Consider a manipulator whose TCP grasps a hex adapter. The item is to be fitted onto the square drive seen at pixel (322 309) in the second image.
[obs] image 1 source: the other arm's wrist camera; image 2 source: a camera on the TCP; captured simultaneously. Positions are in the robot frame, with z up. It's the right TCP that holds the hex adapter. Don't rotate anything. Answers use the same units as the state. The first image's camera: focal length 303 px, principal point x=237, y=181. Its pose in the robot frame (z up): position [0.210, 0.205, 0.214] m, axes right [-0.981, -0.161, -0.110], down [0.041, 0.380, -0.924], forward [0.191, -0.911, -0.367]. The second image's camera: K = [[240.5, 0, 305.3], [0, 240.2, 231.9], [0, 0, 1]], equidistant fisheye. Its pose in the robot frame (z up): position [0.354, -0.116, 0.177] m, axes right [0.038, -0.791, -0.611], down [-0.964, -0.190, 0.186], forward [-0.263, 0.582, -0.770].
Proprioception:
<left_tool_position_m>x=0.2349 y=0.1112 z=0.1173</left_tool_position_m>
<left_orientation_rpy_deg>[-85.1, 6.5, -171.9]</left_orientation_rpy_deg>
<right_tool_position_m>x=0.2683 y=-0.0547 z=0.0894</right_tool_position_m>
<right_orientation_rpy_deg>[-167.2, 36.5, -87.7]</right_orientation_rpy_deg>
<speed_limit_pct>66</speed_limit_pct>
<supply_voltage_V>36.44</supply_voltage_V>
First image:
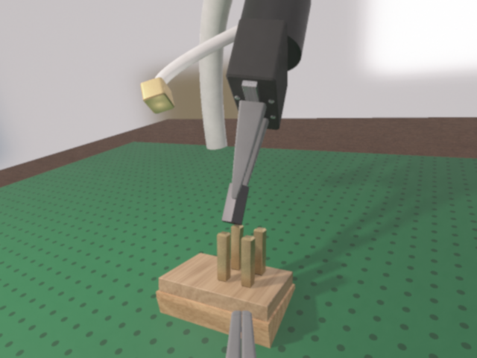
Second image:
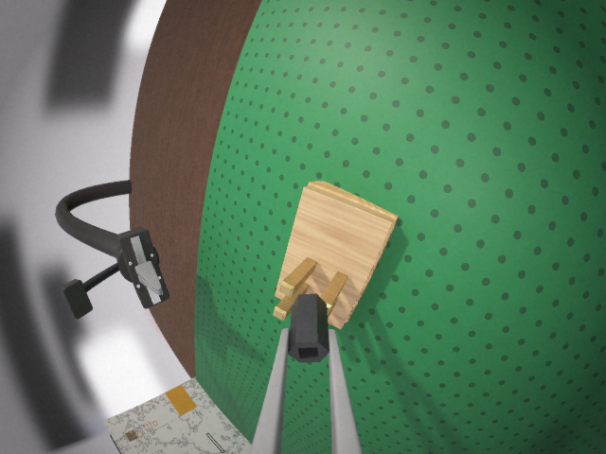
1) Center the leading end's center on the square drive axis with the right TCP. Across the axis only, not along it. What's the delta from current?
x=-0.0039 y=-0.0071 z=-0.0021
